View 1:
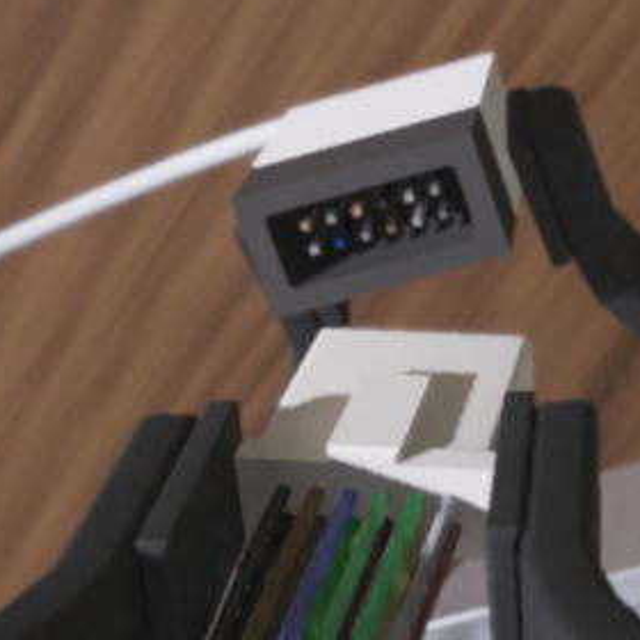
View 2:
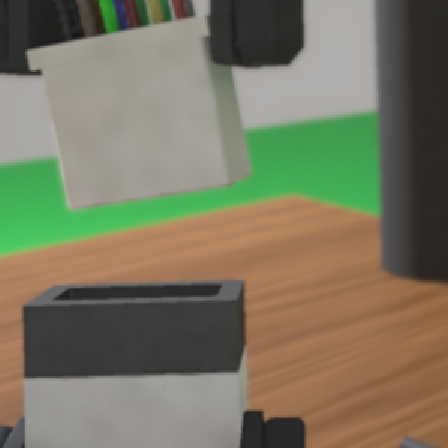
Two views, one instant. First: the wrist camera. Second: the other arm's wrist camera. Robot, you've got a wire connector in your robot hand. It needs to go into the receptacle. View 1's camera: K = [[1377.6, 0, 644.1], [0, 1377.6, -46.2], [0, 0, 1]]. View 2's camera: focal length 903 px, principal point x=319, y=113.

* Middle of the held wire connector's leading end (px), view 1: x=428, y=368
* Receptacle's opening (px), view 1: x=371, y=227
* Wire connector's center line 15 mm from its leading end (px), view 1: x=376, y=492
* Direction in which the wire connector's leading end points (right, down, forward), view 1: [0.11, -0.33, 0.94]
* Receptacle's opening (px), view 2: x=140, y=291
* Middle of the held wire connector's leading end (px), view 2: x=161, y=192
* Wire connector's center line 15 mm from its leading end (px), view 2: x=134, y=50
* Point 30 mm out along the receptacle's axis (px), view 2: x=133, y=27
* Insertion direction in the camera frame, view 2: [0.03, 1.00, 0.00]
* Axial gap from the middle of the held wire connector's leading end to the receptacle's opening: 11.9 mm
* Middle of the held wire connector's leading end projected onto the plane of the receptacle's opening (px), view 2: x=164, y=307
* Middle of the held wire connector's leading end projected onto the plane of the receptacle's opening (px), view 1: x=445, y=301
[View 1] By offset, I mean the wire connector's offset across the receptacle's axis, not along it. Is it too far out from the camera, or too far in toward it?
Too far out from the camera, 5.0 mm.
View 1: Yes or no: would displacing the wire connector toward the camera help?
Yes
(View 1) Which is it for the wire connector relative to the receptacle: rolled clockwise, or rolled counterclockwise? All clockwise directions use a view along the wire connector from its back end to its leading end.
Clockwise
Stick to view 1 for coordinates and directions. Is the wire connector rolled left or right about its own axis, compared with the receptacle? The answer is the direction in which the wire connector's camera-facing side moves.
Right
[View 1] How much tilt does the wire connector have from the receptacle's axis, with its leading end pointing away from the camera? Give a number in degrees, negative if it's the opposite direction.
-7.7
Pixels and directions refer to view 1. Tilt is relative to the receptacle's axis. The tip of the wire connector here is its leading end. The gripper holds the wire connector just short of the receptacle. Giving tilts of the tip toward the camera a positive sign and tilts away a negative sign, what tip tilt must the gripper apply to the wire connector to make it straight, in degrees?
-7.7°
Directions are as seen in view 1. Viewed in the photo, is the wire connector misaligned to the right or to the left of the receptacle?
Right
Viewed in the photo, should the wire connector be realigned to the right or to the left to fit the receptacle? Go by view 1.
Left
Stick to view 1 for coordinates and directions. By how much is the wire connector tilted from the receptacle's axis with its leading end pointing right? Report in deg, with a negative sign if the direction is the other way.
5.5
